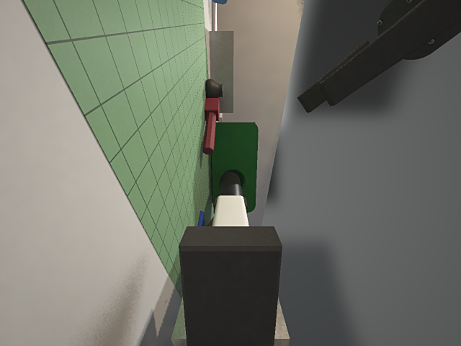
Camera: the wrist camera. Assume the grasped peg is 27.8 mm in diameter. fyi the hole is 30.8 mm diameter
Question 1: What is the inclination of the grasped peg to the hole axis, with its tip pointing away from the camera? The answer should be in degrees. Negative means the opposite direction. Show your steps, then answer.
Tip at (229, 181)
30 mm back along its center line: (230, 189)
If it were straight, that would be at (229, 189)
The difference has a component of 0.5 px away from the camera
At about 0.78 px/mm, that's 0.5 / 0.78 = 0.6 mm
Its rear end leans asin(0.6 / 30) = 1° that way, so its tip points towards the camera
Answer: -1
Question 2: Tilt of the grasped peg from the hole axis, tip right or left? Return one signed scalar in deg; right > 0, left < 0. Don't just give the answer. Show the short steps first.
Tip at (229, 181)
30 mm back along its center line: (230, 189)
If it were straight, that would be at (229, 189)
The difference has a component of 0.2 px right
At about 0.82 px/mm, that's 0.2 / 0.82 = 0.2 mm
Its rear end leans asin(0.2 / 30) = 0° that way
Answer: 0
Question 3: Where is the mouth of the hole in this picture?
(233, 181)
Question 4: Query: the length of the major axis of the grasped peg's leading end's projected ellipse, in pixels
20 px
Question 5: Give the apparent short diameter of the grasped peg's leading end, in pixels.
19 px
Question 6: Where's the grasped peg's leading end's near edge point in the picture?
(229, 172)
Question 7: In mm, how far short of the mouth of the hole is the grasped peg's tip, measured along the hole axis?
Can't tell exactly from this far: probably 0 to 21 mm. A closer look would help.
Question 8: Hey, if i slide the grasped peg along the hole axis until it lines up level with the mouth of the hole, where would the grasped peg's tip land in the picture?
(229, 181)
